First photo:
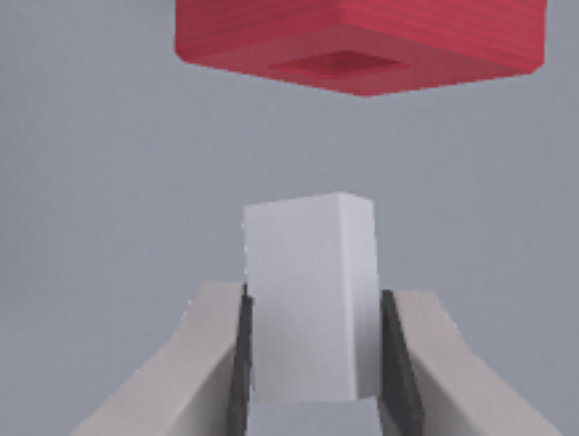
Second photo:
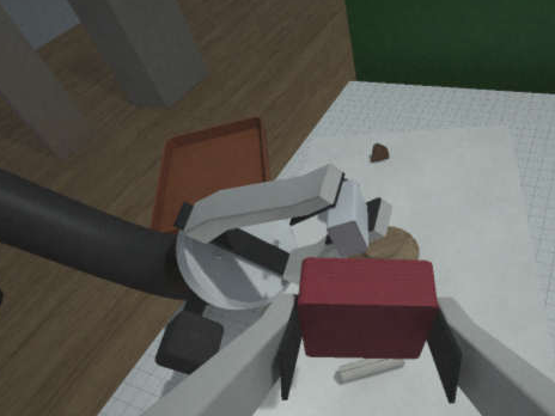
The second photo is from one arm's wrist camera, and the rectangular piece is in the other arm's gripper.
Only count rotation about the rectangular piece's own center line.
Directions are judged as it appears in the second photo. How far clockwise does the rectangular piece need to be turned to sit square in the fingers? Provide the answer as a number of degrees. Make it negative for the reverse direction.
-28.7
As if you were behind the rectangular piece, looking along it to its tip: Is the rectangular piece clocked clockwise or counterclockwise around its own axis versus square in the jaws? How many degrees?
28.7° counterclockwise
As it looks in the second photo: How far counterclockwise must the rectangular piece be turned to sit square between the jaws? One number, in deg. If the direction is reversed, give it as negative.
28.7
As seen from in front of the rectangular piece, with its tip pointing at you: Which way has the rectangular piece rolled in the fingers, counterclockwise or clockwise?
clockwise
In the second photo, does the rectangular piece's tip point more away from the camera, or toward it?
toward
